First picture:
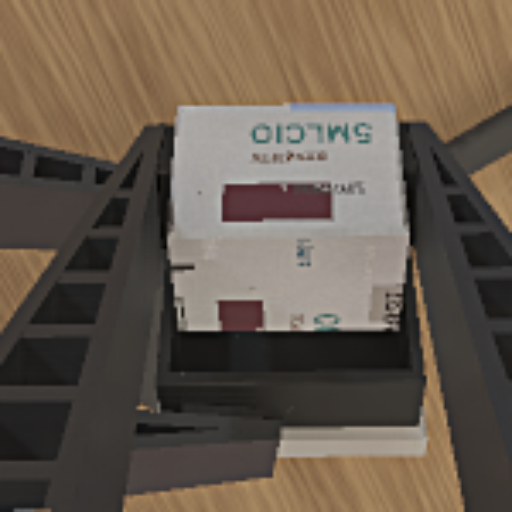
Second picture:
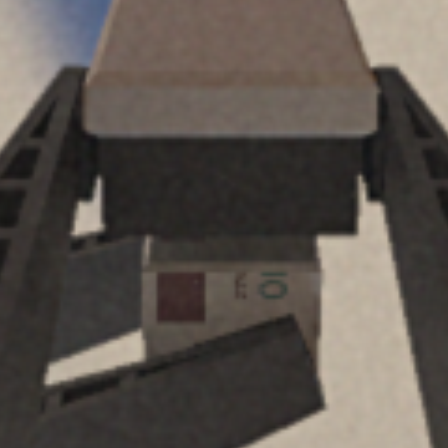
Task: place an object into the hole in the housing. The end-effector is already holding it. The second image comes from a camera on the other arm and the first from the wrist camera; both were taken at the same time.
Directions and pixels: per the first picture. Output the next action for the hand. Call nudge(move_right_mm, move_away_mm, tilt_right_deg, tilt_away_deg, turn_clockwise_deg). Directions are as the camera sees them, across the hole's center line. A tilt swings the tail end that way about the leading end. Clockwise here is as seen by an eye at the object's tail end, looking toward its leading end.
nudge(0.2, -0.2, 0, 0, 0)

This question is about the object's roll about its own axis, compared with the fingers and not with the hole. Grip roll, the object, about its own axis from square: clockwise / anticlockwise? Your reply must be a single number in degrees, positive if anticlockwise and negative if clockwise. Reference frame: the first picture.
0
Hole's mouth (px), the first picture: (289, 291)
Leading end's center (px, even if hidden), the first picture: (287, 266)
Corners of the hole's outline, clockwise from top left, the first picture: (179, 221), (396, 218), (412, 370), (169, 372)
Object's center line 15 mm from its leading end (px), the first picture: (287, 208)
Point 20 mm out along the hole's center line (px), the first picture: (288, 217)
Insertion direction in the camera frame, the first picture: [0.01, 0.68, 0.73]
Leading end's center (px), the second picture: (231, 212)
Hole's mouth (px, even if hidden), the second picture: (229, 172)
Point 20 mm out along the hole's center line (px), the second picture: (229, 286)
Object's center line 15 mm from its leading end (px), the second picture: (230, 297)
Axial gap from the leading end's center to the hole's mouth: 6.8 mm
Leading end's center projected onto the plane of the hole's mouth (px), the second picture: (231, 172)
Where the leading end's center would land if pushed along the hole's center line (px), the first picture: (287, 290)

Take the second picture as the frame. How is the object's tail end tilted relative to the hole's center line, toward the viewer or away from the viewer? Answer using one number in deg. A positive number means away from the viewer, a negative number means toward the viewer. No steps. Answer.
0
